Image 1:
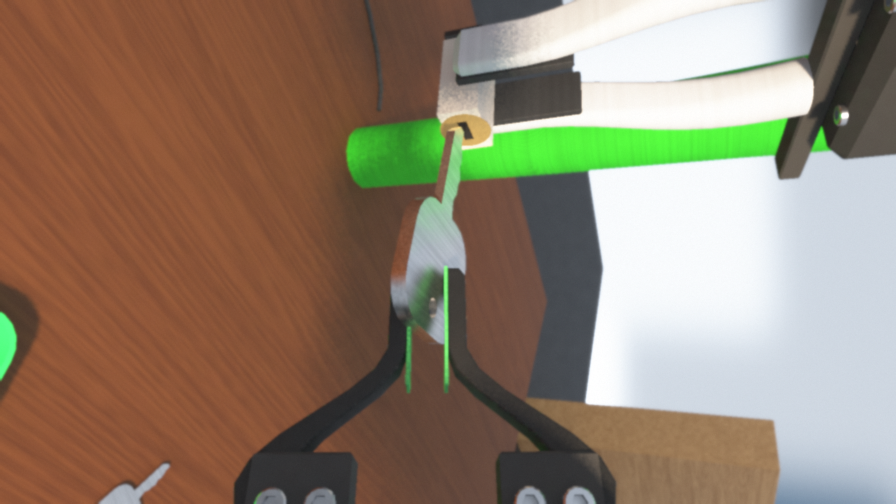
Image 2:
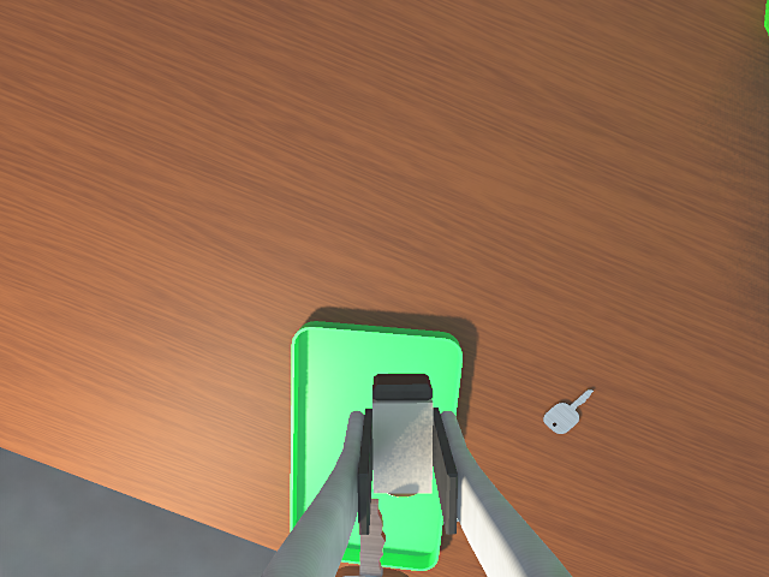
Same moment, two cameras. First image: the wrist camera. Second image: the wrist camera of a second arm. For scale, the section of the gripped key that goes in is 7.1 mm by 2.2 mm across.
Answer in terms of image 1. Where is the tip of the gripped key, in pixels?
[458, 130]
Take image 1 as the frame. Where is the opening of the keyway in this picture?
[465, 130]
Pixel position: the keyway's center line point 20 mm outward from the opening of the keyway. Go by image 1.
[461, 197]
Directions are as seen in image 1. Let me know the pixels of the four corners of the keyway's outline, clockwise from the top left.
[456, 122], [466, 121], [474, 138], [465, 139]
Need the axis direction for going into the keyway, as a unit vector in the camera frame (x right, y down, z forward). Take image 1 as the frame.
[0.07, -0.90, 0.43]
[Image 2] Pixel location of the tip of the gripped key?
[374, 501]
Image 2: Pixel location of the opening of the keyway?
[401, 481]
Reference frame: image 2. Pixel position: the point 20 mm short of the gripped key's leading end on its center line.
[372, 561]
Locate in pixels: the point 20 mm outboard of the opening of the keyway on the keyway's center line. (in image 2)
[402, 546]
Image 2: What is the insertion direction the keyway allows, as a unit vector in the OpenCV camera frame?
[-0.01, -0.99, -0.14]
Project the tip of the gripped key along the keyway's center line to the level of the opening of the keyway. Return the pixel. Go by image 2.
[374, 482]
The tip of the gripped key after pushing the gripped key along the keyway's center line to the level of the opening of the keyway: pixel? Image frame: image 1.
[459, 111]
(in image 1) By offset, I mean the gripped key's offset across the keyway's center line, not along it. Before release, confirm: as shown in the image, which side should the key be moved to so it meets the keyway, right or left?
Right
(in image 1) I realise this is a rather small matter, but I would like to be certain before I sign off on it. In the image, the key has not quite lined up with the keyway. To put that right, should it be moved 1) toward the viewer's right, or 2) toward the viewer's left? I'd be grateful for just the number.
1
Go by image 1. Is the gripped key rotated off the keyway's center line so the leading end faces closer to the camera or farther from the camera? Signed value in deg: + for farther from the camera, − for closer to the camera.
+0.7
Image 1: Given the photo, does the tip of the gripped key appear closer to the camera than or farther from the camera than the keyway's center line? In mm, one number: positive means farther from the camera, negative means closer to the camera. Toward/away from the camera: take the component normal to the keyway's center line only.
-7
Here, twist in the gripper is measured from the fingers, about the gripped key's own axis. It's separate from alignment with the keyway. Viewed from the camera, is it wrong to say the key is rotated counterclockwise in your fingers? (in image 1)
No
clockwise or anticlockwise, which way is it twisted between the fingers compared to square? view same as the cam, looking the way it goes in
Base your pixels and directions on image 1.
anticlockwise
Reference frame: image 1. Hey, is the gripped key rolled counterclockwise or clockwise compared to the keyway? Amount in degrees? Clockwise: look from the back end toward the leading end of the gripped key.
counterclockwise, 3.7 deg
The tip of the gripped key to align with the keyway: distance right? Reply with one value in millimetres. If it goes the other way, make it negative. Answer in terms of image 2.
+8
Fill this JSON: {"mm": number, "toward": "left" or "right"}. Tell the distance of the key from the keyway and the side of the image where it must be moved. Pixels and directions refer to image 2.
{"mm": 8, "toward": "right"}
